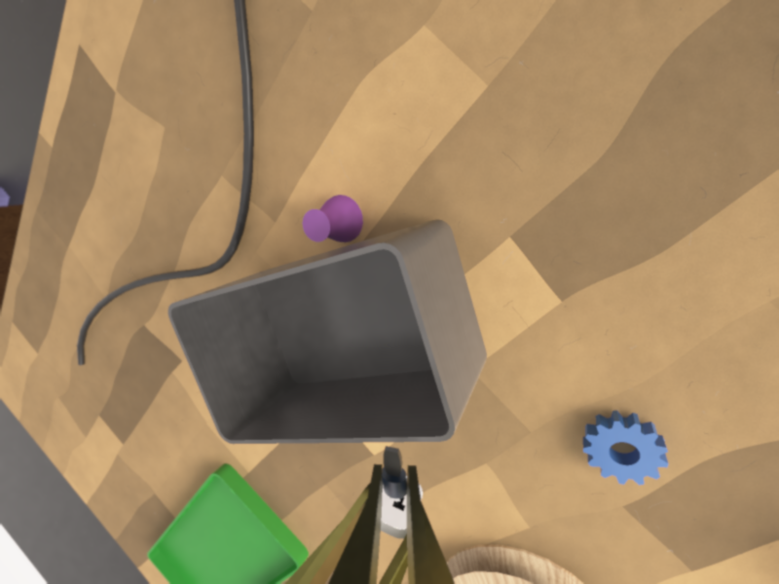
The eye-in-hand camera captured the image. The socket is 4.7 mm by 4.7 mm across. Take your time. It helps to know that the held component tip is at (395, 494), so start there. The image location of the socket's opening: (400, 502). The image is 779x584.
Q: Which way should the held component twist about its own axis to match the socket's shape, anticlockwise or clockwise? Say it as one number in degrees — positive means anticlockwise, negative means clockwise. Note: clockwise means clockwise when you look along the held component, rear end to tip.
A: -9
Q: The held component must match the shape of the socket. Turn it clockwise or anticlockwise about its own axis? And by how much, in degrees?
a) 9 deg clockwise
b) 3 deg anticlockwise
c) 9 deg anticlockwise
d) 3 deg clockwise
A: a
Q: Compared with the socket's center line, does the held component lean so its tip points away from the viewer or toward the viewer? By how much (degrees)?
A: toward, 2 deg
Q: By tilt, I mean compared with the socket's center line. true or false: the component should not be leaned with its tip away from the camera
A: false
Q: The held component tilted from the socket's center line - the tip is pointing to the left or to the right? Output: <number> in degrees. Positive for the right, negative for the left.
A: 2
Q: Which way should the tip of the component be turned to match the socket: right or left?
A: Left
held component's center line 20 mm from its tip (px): (393, 474)
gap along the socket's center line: 8.9 mm
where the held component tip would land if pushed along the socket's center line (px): (395, 501)
